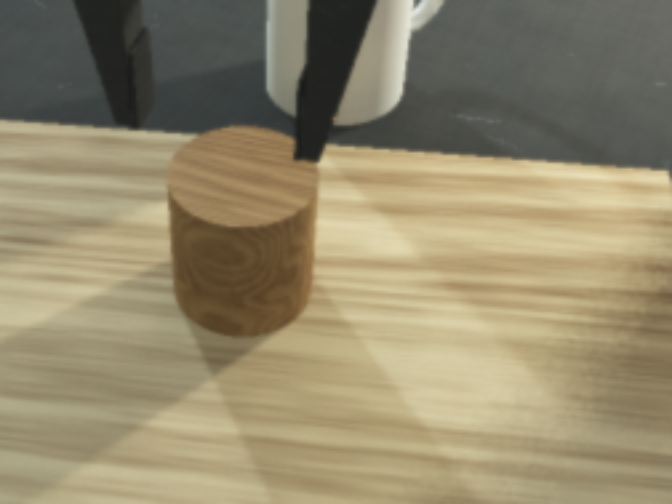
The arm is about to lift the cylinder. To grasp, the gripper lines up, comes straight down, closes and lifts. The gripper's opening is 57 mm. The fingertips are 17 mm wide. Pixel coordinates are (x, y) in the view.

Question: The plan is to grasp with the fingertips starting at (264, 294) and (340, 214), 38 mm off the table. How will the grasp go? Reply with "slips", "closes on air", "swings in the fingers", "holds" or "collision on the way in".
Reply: slips
